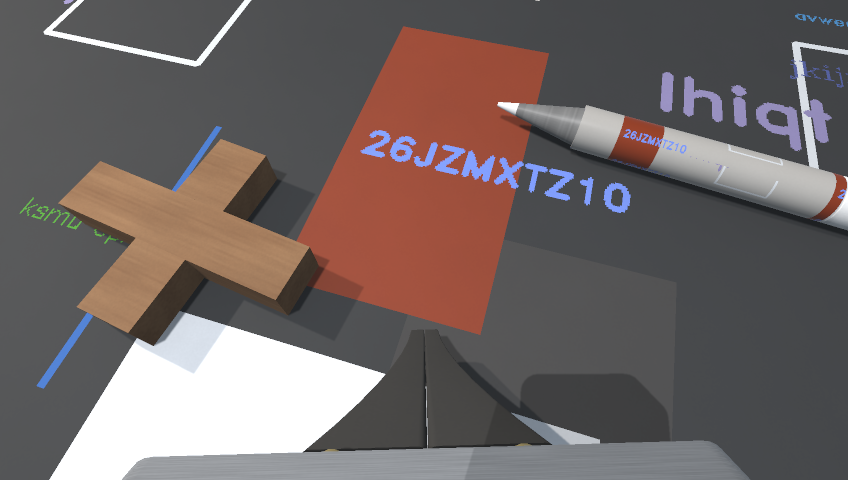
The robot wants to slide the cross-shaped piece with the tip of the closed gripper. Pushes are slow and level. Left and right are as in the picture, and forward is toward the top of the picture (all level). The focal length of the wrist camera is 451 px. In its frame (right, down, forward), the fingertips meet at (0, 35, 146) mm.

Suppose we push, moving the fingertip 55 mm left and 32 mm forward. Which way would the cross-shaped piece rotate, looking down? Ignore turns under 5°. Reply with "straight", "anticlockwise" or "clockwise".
straight
